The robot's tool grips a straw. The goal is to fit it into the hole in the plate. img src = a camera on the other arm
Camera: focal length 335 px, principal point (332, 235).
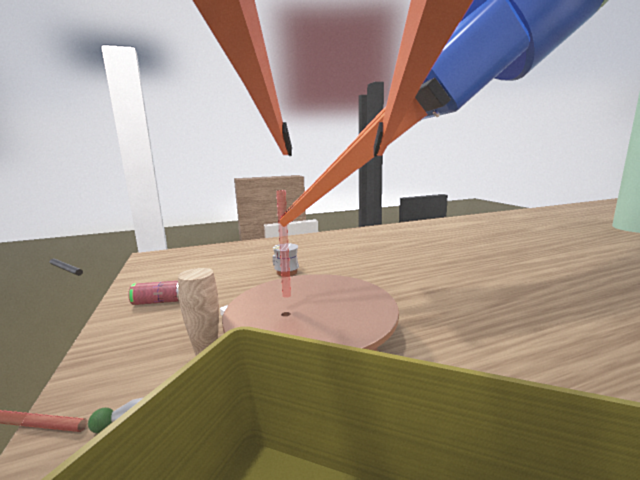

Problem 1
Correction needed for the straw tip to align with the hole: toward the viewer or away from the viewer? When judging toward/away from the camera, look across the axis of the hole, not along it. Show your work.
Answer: Lower end at (286, 296), hole at (285, 314)
Gap along the axis ≈ 10.5 mm
Pushed straight in, it lands at (287, 308)
Its miss has a component of 5.2 px away from the viewer
Scale that way ≈ 0.64 px/mm
Offset = 5.2 / 0.64 = 8.1 mm
Answer: Toward
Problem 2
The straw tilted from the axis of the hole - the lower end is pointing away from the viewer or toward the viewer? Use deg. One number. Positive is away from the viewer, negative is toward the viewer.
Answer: -3
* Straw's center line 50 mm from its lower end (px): (283, 229)
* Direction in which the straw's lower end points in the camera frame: [0.02, 0.98, 0.21]
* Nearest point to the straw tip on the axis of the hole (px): (285, 301)
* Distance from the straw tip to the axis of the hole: 8.3 mm
